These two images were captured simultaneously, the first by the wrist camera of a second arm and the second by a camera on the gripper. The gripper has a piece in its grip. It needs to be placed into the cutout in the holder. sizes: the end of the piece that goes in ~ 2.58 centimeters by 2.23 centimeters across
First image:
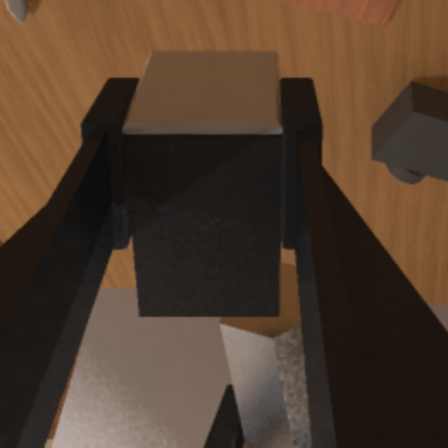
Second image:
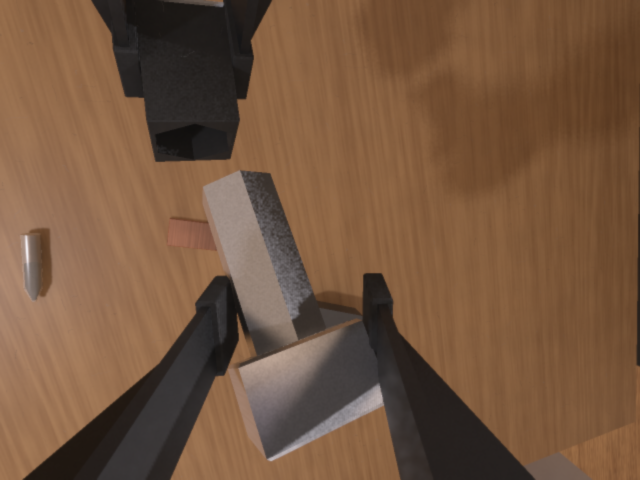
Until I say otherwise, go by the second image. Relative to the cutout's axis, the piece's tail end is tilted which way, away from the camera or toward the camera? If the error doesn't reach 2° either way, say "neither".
Toward

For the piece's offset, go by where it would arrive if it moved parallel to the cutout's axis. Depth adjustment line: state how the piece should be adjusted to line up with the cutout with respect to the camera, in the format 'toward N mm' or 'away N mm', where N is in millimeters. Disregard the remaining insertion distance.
toward 7 mm

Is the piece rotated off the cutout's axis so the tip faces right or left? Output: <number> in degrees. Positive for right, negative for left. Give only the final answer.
-10

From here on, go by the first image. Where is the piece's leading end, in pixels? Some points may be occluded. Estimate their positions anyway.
(271, 296)

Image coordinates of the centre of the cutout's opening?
(214, 262)

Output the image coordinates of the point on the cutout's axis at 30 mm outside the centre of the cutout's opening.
(217, 370)

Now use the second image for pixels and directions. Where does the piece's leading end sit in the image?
(235, 188)

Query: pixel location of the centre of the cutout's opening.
(194, 143)

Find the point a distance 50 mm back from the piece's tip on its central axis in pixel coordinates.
(284, 331)

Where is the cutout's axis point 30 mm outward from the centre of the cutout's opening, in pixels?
(205, 234)

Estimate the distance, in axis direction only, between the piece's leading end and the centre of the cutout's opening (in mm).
14 mm

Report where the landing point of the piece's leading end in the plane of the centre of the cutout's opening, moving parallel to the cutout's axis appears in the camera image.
(230, 149)

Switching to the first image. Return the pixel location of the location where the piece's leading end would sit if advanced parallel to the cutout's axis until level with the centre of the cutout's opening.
(272, 245)
